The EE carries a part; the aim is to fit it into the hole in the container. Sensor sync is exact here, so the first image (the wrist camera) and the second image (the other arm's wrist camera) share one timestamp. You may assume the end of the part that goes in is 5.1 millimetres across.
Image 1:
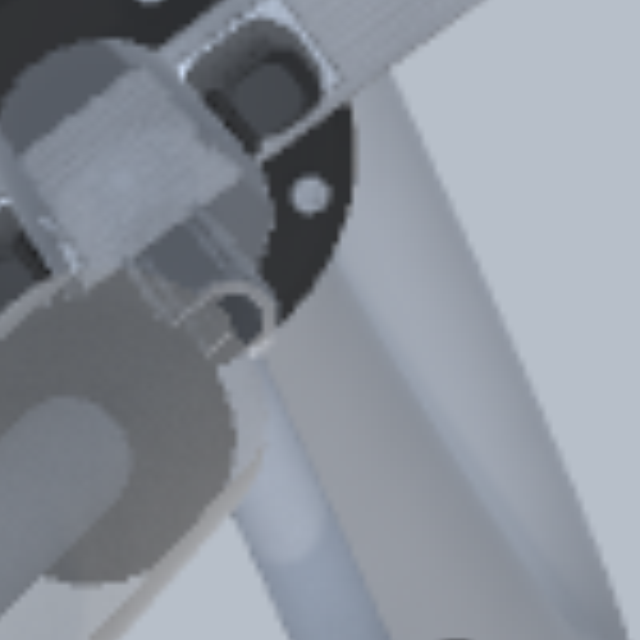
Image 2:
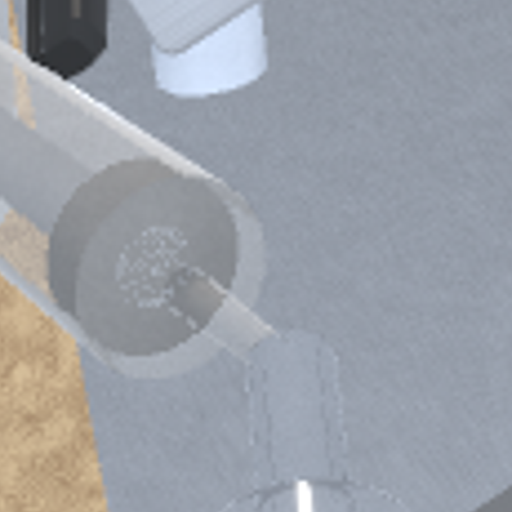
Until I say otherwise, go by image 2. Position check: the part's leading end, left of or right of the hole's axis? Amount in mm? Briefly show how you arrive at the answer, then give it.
Tip at x=271, y=355, hole at x=290, y=358
Gap along the axis ≈ 3.0 mm
Pushed straight in, it lands at x=273, y=377
Its miss has a component of 18.3 px left
Scale that way ≈ 10.23 px/mm
Offset = 18.3 / 10.23 = 1.8 mm
So: 1.8 mm left

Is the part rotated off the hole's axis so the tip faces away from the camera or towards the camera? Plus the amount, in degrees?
18° towards

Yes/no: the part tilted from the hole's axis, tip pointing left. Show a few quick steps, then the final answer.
Tip at x=271, y=355
50 mm back along its center line: x=60, y=196
If it were straight, that would be at x=241, y=34
The difference has a component of 199.1 px left
At about 8.53 px/mm, that's 199.1 / 8.53 = 23.3 mm
Its tail end leans asin(23.3 / 50) = 28° that way, so its tip points right
So: No

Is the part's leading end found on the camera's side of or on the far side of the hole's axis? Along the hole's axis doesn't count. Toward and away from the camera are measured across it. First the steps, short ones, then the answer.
Image 2: tip at x=271, y=355, hole at x=290, y=358
Image 1: tip at x=206, y=324, hole at x=229, y=325
Let g be the gap along the axis, d the offset away from image 2's camera, and s the offset to the right in image 2
s ≈ -1.8 mm
In image 2 it looks 0.5 mm out along the axis: 0.74 g - 0.68 d = 0.5
In image 1 it looks -1.1 mm out along the axis: 0.45 g - 0.88 d + 0.13 s = -1.1
Solving: g = 3.0 mm, d = 2.5 mm
So: Far side
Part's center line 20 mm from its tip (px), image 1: x=123, y=405
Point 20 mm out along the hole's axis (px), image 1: x=297, y=419
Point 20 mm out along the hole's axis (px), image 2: x=275, y=216
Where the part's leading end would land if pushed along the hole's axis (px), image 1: x=197, y=311
